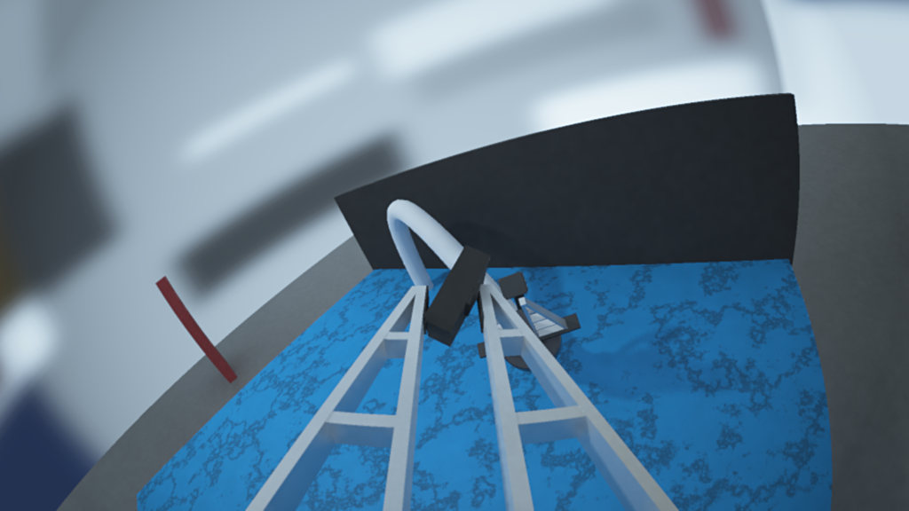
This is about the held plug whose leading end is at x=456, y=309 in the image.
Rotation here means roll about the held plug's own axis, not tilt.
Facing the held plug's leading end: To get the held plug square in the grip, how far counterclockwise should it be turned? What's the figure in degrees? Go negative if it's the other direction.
-28.1
